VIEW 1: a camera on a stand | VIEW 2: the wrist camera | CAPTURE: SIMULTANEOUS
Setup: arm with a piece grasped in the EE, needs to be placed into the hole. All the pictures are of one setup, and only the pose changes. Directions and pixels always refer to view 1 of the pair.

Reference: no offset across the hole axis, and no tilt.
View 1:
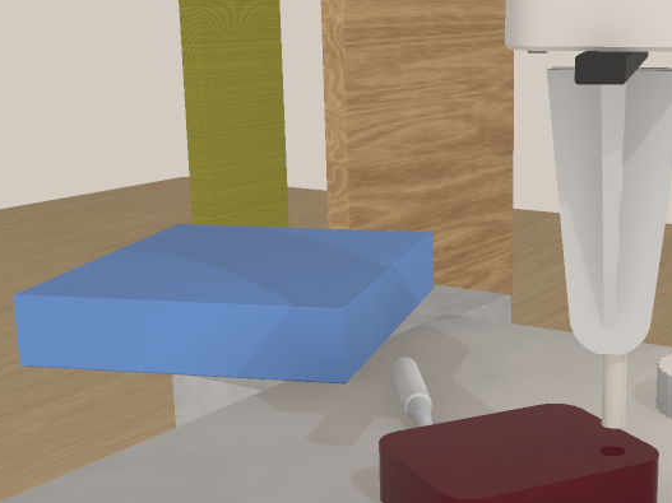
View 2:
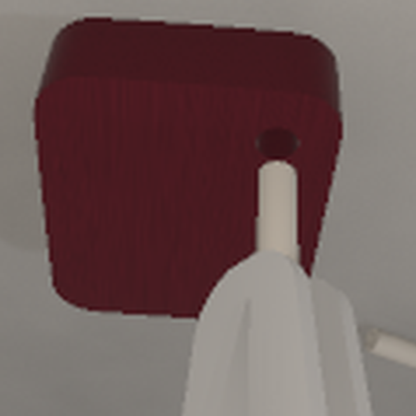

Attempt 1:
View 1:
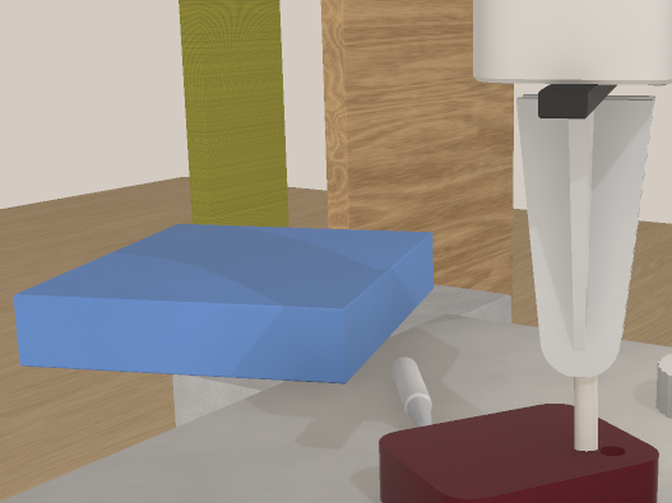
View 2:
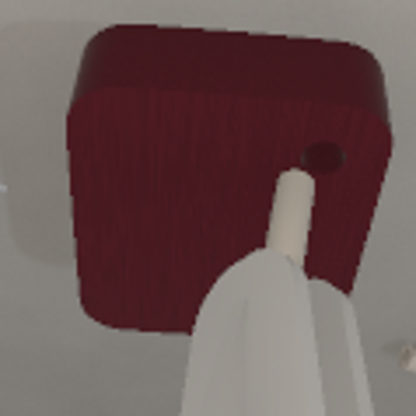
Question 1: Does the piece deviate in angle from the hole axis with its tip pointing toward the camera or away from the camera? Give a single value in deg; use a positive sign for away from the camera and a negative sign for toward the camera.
-8
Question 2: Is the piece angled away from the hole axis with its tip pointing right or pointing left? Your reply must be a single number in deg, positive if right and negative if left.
2
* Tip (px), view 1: (586, 448)
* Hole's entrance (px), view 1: (612, 451)

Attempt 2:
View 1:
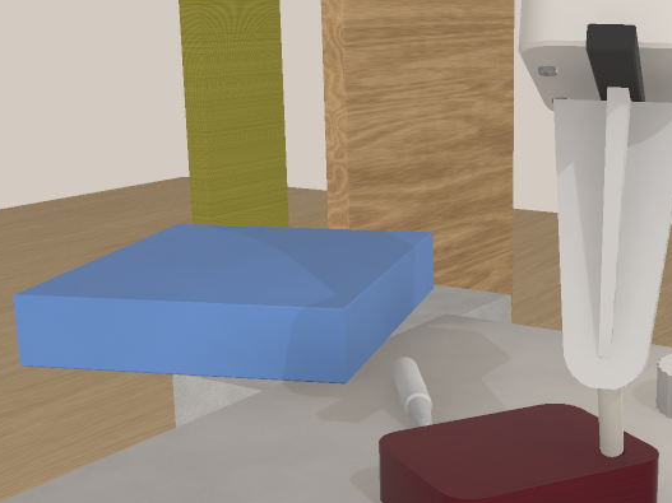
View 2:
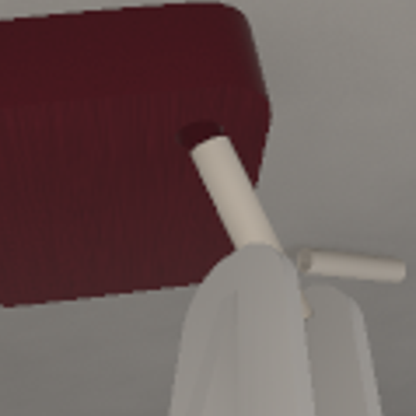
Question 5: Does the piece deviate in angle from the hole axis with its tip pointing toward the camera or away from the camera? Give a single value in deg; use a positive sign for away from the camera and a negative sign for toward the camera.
23
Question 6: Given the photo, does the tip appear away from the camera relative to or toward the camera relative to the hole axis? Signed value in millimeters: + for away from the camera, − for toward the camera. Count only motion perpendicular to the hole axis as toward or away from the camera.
-1.7
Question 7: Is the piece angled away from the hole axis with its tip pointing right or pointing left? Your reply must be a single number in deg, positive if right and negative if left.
3
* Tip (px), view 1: (612, 448)
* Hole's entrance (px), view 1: (612, 451)

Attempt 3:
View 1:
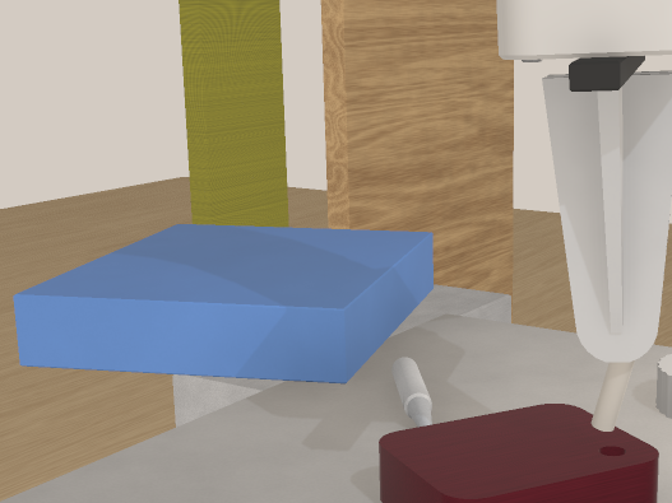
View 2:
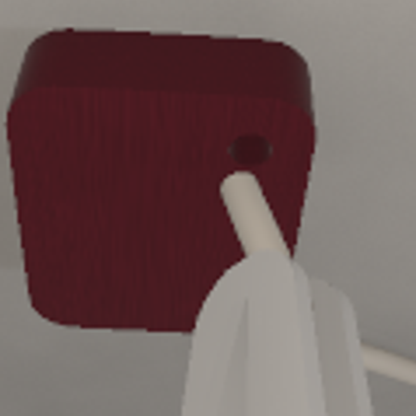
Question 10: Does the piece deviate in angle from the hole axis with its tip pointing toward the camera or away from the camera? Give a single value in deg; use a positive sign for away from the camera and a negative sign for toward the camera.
8
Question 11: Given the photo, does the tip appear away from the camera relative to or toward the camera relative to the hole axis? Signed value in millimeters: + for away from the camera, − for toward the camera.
0.3
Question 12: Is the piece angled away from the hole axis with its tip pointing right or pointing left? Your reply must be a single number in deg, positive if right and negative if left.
-14
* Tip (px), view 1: (602, 425)
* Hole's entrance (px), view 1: (612, 451)

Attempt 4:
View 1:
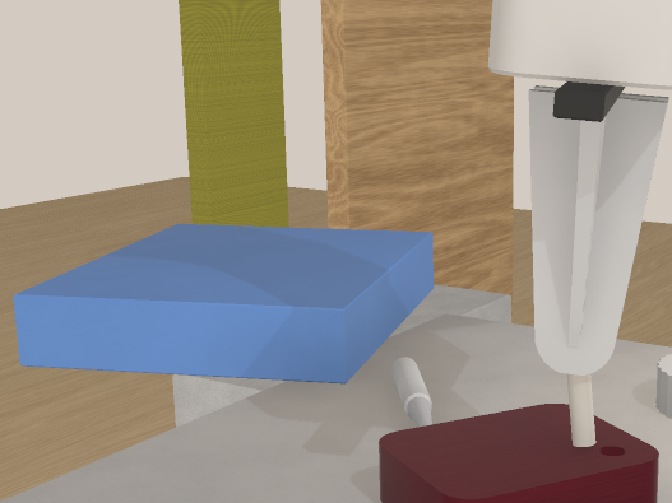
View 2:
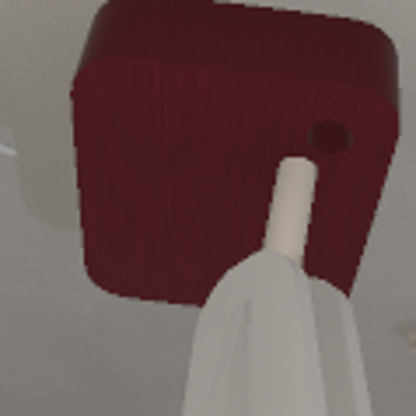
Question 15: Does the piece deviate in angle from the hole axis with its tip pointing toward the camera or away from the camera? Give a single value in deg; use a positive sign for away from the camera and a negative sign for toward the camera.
-2
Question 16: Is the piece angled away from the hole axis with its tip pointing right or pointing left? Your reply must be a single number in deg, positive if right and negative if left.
6
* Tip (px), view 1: (584, 443)
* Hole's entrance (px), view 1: (612, 451)
